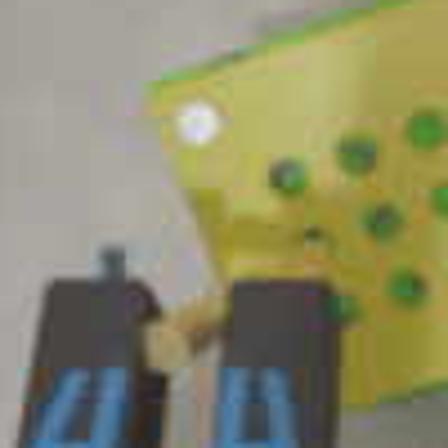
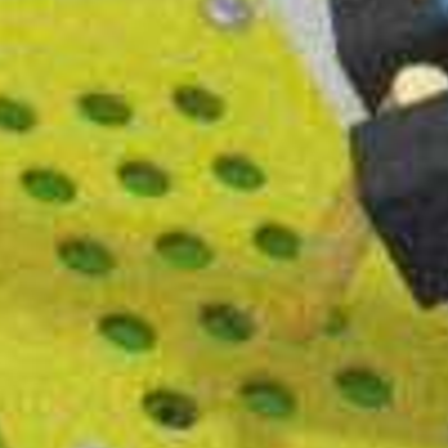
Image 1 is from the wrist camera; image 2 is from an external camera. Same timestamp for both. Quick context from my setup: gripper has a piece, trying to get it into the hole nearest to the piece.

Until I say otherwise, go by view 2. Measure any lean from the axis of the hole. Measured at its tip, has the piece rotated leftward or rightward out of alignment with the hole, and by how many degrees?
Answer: Leftward, 5°

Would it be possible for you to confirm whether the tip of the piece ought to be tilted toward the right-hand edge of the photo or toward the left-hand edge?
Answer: It ought to be tilted toward the right-hand edge.

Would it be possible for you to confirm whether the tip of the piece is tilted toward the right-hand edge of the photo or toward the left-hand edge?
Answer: It is tilted toward the left-hand edge.

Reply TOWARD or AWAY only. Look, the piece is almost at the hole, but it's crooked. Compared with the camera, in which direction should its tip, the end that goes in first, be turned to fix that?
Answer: TOWARD

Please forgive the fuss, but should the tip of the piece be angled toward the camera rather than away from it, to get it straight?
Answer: Yes

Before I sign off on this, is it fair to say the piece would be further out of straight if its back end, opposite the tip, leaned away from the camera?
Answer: No
